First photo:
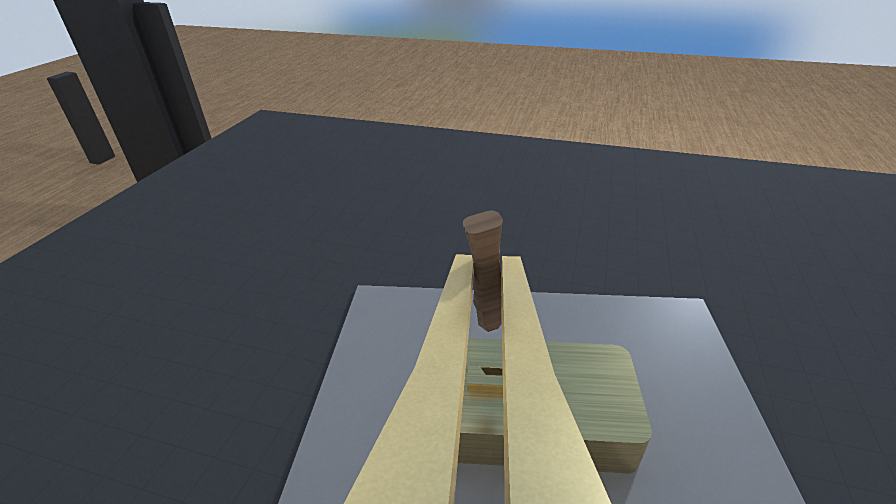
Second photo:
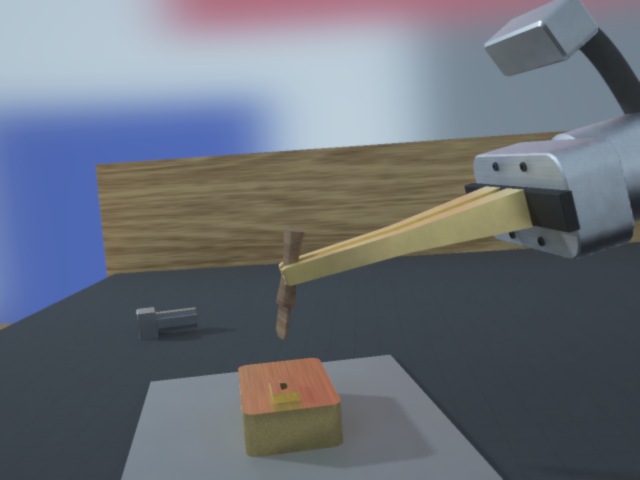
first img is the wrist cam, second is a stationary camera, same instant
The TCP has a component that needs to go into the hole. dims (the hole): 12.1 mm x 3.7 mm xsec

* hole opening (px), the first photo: [495, 371]
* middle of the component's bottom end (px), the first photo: [492, 328]
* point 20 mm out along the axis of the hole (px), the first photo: [496, 337]
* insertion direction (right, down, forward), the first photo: [0.01, 0.80, 0.60]
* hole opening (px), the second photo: [284, 385]
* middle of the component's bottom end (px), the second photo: [281, 338]
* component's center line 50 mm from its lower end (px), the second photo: [293, 240]
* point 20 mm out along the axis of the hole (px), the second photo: [281, 347]
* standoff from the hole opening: 25 mm
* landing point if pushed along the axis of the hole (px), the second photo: [285, 386]
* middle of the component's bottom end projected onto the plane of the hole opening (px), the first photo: [490, 372]
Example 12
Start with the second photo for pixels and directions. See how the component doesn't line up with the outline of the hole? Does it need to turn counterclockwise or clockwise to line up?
clockwise
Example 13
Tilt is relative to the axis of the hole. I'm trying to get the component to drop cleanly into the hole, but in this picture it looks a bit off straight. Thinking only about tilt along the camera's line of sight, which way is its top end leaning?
Toward the camera
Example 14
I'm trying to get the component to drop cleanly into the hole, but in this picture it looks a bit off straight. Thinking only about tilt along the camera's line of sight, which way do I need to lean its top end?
Away from the camera
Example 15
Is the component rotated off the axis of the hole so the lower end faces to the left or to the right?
left
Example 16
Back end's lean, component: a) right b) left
a
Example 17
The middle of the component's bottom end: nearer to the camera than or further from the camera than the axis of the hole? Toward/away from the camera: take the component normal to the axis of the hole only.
nearer
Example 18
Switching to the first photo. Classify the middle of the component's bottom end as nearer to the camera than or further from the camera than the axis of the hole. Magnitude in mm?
nearer, 1 mm
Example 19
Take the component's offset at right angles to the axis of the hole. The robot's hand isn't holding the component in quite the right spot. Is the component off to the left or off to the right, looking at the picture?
It's off to the left.
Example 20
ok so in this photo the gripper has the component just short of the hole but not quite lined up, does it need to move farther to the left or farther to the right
farther to the right
